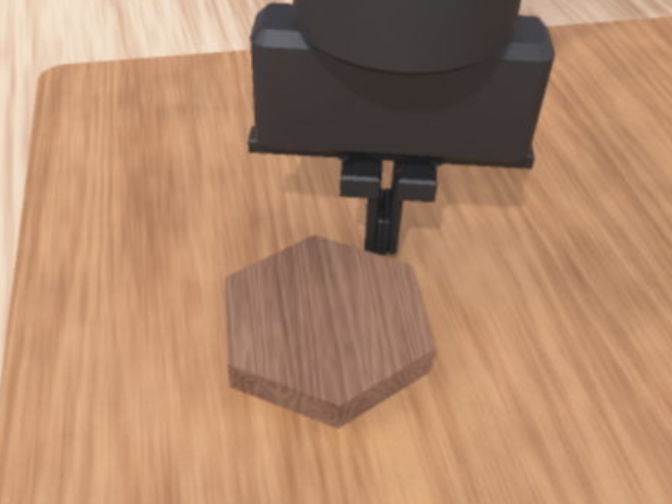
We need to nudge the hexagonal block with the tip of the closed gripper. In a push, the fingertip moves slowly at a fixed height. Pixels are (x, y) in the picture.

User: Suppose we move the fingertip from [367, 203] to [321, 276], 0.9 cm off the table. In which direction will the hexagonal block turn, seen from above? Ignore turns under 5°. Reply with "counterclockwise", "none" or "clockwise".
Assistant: counterclockwise

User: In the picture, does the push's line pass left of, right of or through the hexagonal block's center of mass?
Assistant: Left of it

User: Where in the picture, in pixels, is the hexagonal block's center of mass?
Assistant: [325, 323]

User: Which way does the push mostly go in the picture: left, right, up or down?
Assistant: down
